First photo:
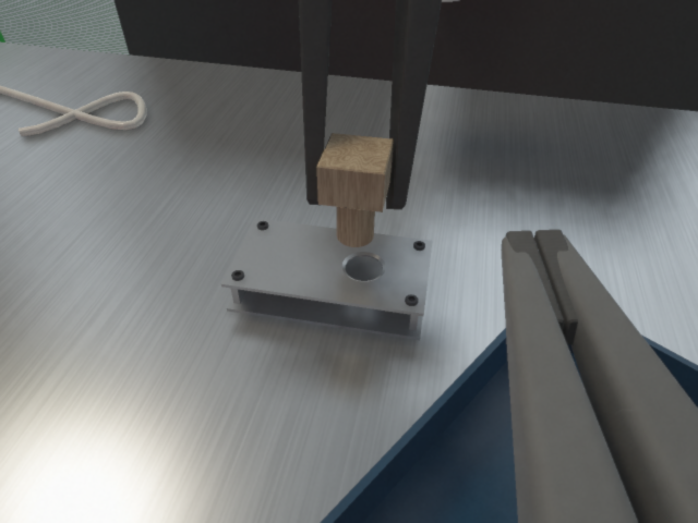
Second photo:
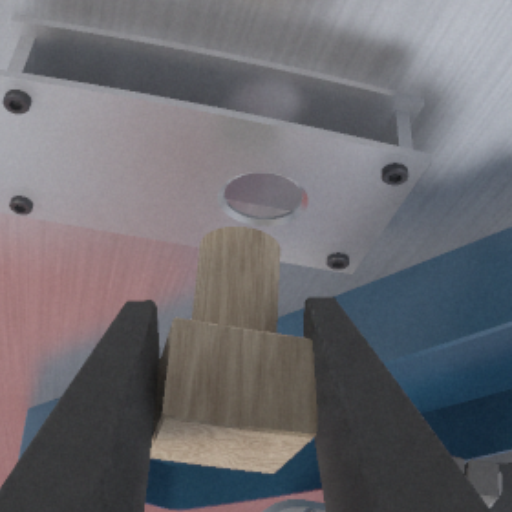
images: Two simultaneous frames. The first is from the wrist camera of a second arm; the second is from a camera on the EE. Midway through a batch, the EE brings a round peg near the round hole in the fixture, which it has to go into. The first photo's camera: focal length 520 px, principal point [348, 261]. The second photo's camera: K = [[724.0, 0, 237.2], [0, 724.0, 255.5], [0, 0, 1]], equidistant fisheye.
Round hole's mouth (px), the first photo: [363, 266]
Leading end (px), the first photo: [355, 235]
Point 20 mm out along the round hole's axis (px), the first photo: [365, 230]
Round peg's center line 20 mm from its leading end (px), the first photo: [355, 195]
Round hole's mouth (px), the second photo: [262, 200]
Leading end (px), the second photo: [240, 249]
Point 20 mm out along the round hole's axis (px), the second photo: [257, 285]
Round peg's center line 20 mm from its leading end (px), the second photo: [232, 344]
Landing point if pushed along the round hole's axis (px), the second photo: [244, 188]
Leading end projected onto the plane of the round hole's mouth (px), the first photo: [354, 260]
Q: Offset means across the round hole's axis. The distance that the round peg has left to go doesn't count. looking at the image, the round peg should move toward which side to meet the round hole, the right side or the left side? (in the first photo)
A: the right side
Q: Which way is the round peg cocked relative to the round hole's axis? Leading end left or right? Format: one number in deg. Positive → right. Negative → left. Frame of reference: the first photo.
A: 0
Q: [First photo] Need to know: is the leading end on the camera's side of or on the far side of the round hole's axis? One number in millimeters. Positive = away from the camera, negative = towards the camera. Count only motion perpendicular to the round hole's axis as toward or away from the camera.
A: 3
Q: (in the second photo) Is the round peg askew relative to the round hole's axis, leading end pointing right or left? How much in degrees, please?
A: 0°
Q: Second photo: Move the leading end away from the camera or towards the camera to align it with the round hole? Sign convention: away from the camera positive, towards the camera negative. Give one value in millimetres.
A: 4
